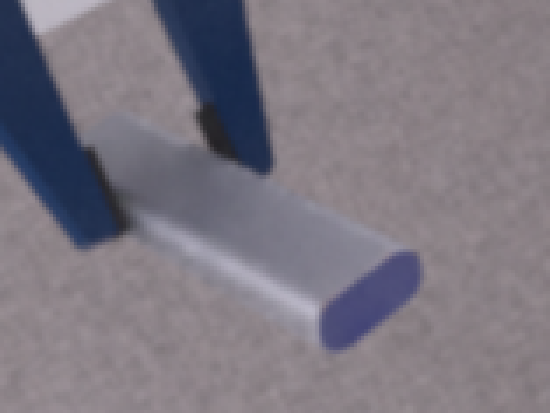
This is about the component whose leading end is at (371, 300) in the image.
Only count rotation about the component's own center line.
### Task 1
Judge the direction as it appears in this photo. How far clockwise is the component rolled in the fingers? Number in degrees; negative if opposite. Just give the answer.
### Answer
-12
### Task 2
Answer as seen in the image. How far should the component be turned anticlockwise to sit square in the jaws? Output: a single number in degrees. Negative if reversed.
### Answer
-12
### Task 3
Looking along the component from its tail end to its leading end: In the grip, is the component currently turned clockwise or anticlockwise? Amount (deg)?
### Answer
clockwise, 12°
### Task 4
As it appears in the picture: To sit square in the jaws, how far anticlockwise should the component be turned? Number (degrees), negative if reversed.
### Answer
-12
